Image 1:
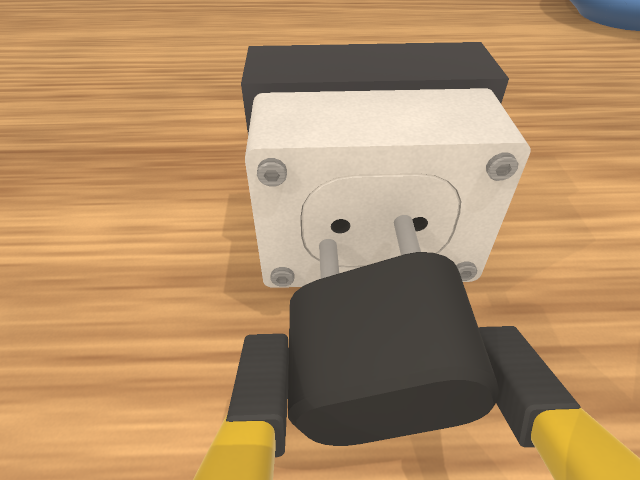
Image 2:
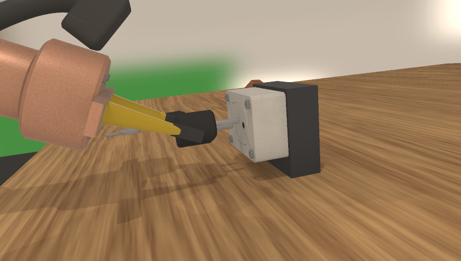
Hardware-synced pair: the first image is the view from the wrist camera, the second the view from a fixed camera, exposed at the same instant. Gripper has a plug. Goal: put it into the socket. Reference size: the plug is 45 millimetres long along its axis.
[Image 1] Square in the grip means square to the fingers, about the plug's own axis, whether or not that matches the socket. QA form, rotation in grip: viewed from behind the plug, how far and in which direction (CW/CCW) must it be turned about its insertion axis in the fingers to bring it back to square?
22.2° CW
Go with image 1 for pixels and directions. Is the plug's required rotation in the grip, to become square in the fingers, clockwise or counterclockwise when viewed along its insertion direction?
Clockwise
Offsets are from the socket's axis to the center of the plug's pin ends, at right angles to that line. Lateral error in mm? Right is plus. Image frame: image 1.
-3.8 mm
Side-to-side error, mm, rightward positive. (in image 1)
-3.8 mm
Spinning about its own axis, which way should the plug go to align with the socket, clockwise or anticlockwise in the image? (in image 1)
It should go clockwise.
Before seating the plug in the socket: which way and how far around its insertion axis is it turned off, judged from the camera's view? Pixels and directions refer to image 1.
counterclockwise 22.2°
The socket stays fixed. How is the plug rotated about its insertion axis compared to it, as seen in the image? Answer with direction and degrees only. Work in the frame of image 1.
counterclockwise 22.2 degrees
